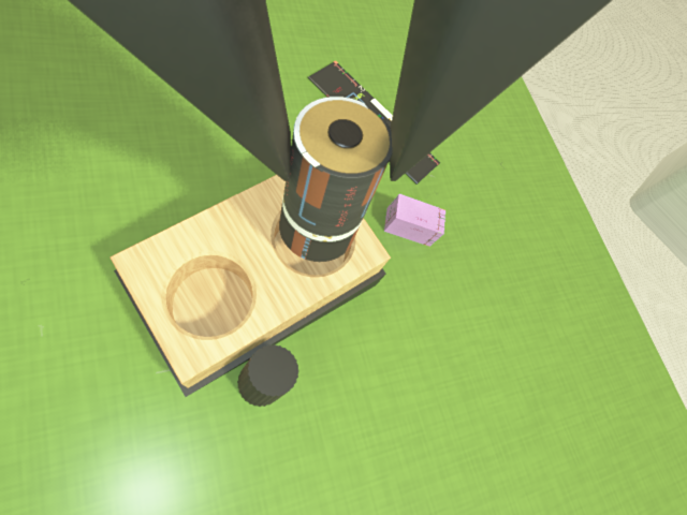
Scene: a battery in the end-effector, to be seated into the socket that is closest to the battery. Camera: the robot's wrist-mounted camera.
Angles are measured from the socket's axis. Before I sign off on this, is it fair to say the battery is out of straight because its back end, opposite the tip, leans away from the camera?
Yes
